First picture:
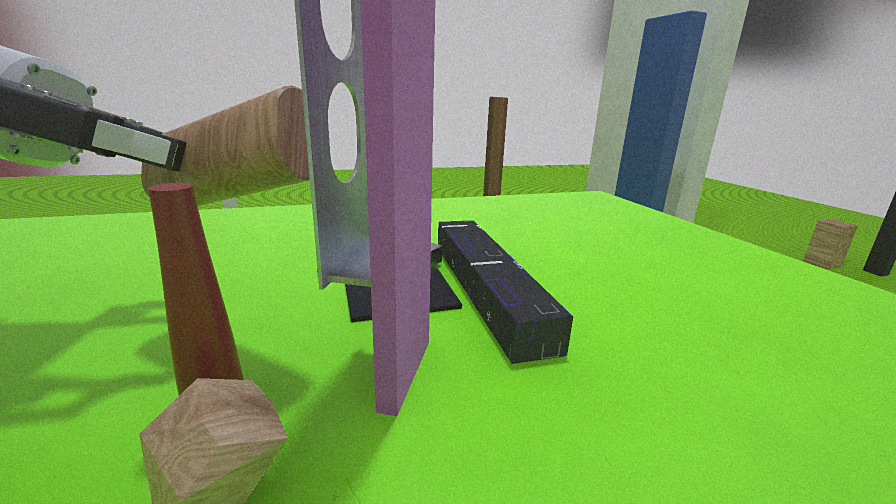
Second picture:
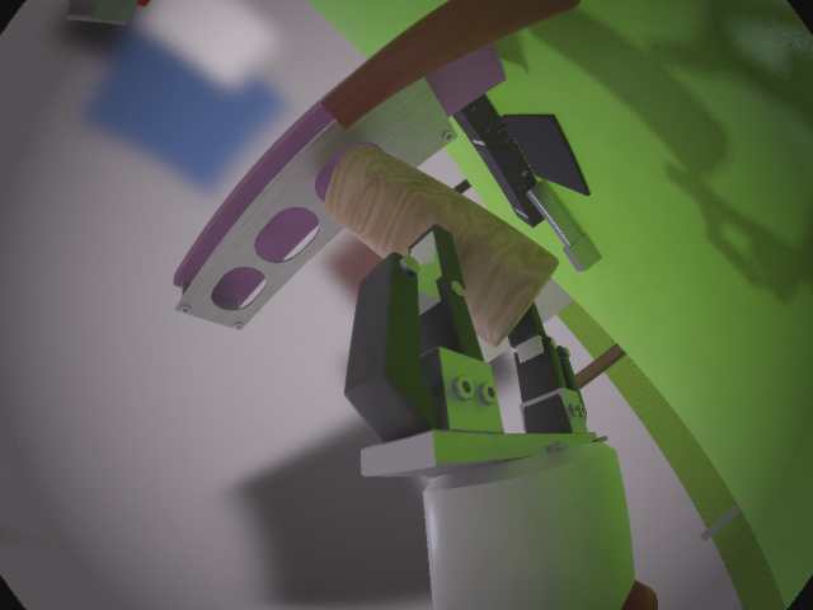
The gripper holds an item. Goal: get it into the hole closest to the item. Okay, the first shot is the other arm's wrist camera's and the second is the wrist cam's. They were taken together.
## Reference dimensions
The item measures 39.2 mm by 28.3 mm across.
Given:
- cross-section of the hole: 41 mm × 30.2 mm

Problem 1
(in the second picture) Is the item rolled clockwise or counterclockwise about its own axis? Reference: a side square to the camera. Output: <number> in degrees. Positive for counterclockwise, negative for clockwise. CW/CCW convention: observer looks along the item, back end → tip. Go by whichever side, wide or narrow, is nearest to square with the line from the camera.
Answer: 19
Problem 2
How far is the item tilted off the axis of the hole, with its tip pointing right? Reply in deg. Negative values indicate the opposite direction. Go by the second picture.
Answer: -19
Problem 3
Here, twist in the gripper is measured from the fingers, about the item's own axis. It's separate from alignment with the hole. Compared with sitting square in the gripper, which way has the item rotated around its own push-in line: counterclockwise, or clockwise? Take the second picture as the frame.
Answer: It has rotated counterclockwise, by 16 degrees.
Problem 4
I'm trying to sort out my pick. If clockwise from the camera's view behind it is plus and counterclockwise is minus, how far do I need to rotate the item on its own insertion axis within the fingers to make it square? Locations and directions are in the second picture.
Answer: 16°
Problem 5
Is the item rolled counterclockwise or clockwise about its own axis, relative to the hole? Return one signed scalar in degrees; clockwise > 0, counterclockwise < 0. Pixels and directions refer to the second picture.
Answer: -26
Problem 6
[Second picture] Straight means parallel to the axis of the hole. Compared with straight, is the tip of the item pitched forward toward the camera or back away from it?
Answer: The tip is pitched forward toward the camera.
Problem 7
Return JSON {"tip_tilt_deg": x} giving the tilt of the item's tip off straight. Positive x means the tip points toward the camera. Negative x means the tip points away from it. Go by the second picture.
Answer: {"tip_tilt_deg": 10}
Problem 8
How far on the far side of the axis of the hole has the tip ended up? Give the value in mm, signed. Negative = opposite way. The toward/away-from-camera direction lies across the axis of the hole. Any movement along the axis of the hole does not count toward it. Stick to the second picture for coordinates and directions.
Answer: -6.0
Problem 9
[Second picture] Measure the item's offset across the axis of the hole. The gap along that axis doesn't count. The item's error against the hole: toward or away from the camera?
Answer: Toward
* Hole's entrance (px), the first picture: (342, 134)
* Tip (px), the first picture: (303, 132)
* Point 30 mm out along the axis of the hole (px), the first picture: (276, 130)
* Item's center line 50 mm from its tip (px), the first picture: (226, 156)
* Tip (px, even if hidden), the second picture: (351, 181)
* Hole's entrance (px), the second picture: (351, 175)
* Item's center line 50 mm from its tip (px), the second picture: (433, 235)
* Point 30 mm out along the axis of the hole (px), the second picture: (371, 206)
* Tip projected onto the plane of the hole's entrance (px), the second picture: (343, 168)
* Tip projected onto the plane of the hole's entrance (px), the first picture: (335, 134)
